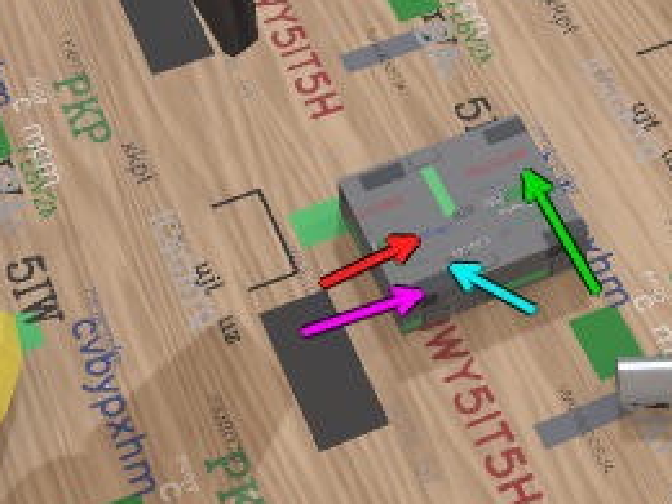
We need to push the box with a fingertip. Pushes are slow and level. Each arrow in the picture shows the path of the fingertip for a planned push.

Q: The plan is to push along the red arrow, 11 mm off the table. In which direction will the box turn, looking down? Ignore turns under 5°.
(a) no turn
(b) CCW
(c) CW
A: a
